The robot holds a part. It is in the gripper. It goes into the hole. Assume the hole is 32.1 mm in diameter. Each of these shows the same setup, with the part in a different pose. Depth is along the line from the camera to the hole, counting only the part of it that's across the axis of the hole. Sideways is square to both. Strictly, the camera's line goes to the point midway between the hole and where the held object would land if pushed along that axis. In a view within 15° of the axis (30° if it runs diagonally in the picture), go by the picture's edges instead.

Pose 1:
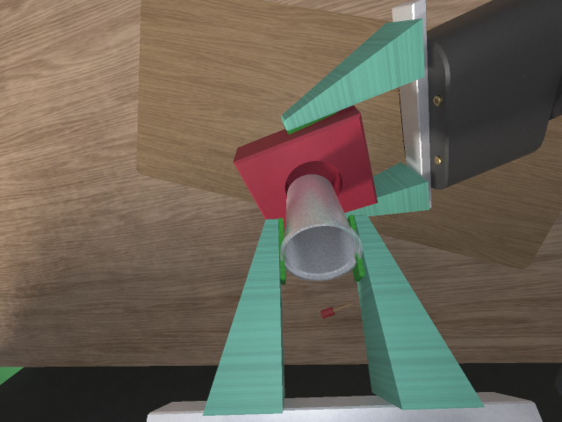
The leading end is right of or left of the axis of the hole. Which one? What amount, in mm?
left, 3 mm
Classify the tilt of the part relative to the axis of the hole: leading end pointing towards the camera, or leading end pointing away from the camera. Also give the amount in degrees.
0°
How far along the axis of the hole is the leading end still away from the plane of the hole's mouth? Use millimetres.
7 mm

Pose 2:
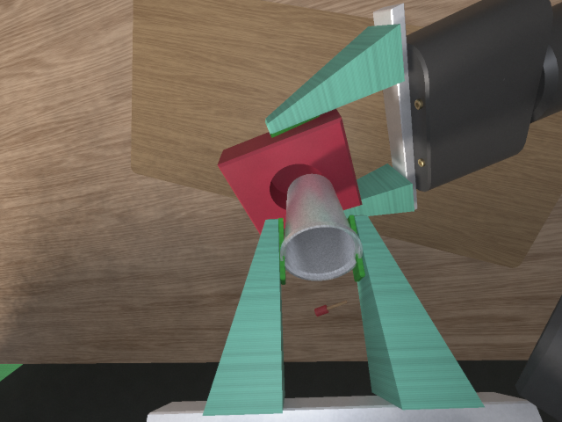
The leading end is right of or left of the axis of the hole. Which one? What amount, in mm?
right, 6 mm
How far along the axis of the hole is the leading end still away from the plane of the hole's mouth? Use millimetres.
7 mm

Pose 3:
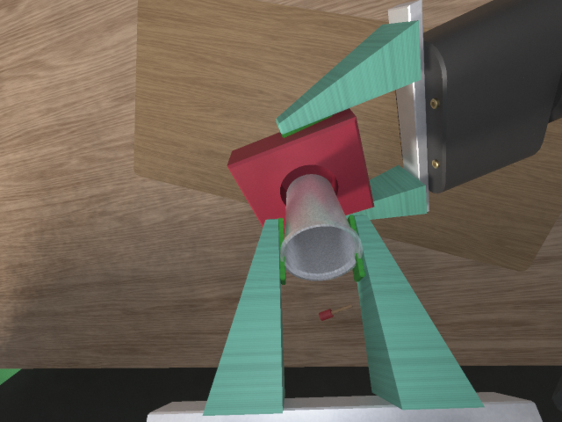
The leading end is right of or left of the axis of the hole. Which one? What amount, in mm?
0 mm
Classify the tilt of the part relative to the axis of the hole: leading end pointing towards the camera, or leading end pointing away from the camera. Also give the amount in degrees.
0°
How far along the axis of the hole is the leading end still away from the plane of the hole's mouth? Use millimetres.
3 mm

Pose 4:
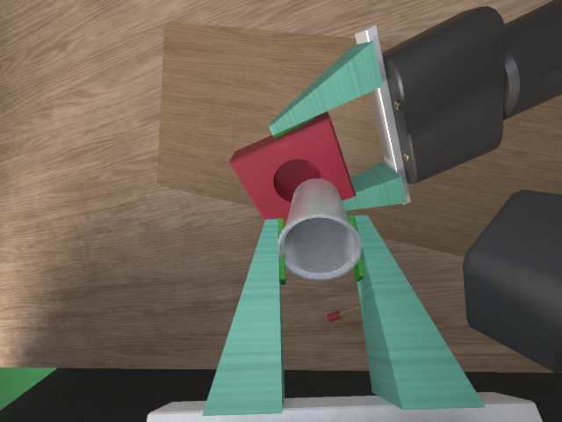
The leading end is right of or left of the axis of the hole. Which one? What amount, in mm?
right, 10 mm
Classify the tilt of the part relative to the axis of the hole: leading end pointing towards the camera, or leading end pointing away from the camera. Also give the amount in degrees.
away, 4°
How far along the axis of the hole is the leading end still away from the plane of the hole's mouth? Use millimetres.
29 mm

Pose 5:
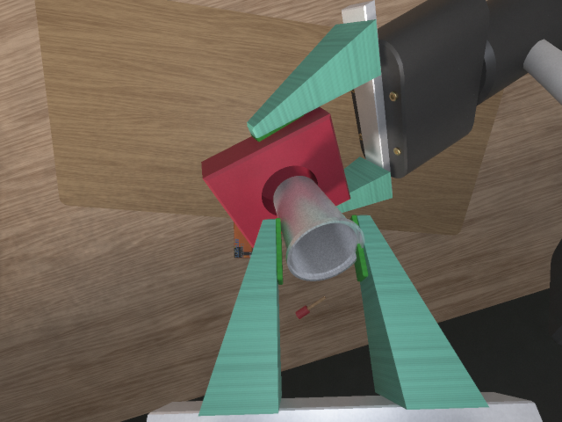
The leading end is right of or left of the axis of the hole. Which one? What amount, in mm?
right, 1 mm
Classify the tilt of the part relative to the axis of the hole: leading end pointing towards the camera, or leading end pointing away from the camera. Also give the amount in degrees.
away, 2°
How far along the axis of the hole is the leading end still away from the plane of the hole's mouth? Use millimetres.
2 mm
